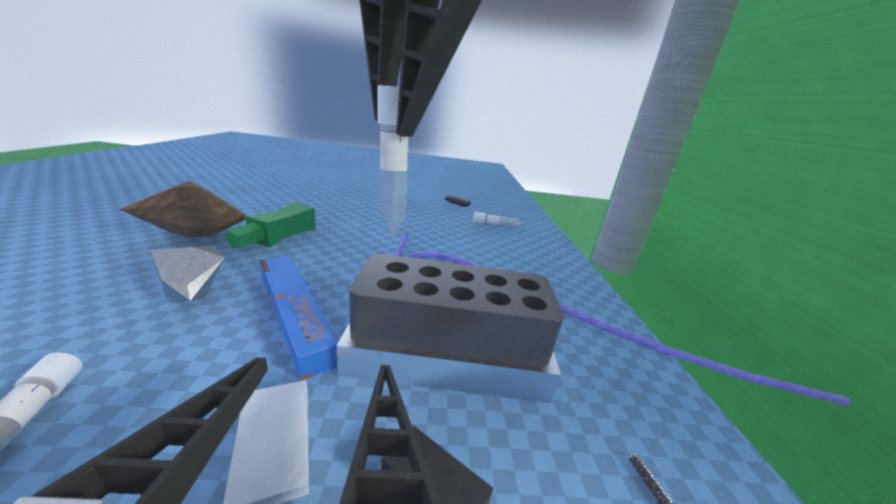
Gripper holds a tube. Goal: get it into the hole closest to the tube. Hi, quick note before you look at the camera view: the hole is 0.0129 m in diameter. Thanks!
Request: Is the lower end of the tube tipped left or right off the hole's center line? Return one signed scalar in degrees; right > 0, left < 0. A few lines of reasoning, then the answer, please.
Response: Lower end at (392, 234)
50 mm back along its center line: (394, 122)
If it were straight, that would be at (397, 122)
The difference has a component of 2.7 px left
At about 2.47 px/mm, that's 2.7 / 2.47 = 1.1 mm
Its upper end leans asin(1.1 / 50) = 1° that way, so its lower end points right
=> +1
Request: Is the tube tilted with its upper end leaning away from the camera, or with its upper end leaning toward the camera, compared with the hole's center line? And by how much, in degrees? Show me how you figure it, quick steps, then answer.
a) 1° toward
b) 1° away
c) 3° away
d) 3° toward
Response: If it were straight, the tube would be seen about 67° from end-on
It's seen about 70° from end-on
Its upper end leans 70 - 67 = 3° away from the camera, so its lower end points toward the camera
=> c
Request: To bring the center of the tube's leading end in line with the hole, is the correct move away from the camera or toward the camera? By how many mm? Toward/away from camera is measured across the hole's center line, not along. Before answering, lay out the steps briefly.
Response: Lower end at (392, 234), hole at (389, 283)
Gap along the axis ≈ 25.5 mm
Pushed straight in, it lands at (390, 281)
Its miss has a component of 2.9 px away from the camera
Scale that way ≈ 1.02 px/mm
Offset = 2.9 / 1.02 = 2.8 mm
=> 2.8 mm toward
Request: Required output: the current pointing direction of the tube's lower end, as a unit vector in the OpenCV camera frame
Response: [-0.09, 0.92, 0.39]
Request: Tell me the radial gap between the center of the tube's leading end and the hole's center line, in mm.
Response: 2.8
